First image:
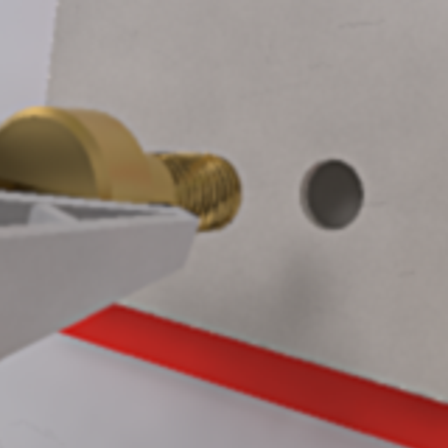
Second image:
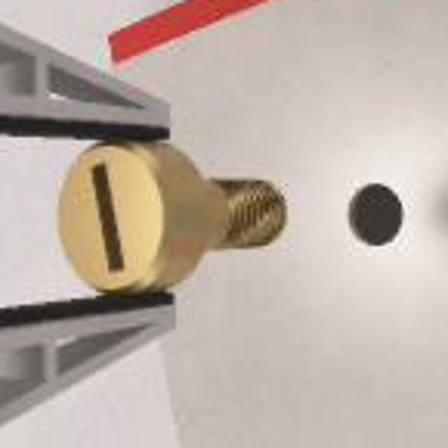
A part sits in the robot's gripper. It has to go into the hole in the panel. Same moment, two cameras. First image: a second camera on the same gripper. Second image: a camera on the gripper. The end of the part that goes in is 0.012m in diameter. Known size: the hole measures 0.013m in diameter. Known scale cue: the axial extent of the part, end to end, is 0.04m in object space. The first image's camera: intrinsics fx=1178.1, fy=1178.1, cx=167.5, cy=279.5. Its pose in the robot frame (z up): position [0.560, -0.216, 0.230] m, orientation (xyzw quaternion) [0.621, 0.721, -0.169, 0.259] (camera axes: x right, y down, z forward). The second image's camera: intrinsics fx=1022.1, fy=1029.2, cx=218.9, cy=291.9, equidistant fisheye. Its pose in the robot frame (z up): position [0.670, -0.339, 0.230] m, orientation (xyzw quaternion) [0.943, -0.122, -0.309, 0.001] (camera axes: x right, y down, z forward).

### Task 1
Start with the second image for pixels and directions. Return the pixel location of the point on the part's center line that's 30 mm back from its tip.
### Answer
(150, 216)
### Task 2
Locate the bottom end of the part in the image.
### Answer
(260, 213)
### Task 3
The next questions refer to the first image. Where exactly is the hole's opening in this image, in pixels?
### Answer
(330, 194)
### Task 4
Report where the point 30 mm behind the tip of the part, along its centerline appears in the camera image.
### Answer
(84, 196)
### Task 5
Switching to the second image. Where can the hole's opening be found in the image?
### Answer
(375, 214)
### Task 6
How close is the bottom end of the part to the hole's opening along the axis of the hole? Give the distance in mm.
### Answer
41 mm
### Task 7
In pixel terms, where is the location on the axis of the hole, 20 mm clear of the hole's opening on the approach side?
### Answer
(327, 216)
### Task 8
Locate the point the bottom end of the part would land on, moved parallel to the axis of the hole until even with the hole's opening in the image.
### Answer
(368, 210)
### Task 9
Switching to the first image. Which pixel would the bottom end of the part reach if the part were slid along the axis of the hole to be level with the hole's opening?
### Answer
(337, 188)
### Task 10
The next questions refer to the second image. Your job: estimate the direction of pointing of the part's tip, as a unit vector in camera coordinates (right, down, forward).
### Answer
[0.58, -0.08, 0.81]
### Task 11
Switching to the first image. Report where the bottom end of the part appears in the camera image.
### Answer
(211, 192)
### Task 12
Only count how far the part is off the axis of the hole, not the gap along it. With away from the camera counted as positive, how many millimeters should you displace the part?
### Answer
1 mm
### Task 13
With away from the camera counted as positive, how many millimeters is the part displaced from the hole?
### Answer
-1 mm
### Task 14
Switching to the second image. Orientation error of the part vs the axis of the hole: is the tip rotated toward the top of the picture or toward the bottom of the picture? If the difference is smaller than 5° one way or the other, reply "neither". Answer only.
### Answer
neither
